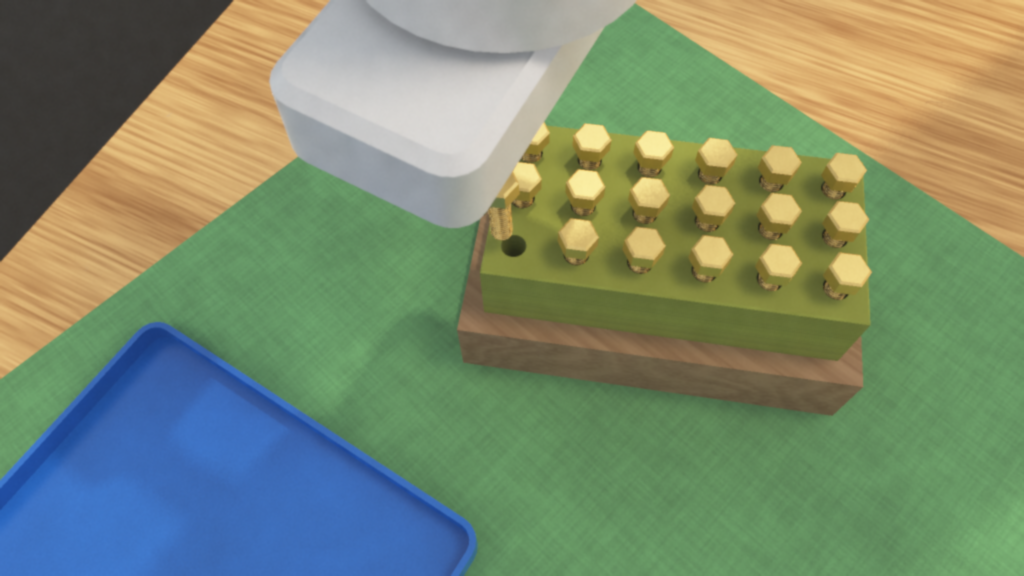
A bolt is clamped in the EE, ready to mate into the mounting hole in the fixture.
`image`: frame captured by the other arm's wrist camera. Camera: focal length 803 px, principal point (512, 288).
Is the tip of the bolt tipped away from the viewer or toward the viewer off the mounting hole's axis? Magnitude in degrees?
0°
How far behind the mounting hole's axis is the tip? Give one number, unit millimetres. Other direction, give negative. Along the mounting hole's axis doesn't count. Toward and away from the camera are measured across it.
1
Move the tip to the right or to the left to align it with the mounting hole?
right
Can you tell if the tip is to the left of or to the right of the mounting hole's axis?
left
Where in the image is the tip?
(501, 231)
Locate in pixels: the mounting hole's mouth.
(513, 245)
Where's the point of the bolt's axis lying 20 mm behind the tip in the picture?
(498, 200)
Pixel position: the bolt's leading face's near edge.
(502, 240)
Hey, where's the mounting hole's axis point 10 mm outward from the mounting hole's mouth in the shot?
(513, 231)
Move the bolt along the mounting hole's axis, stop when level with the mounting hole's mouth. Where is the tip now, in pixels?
(502, 244)
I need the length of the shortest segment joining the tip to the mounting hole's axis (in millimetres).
4 mm
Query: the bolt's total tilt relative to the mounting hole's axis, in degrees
1°
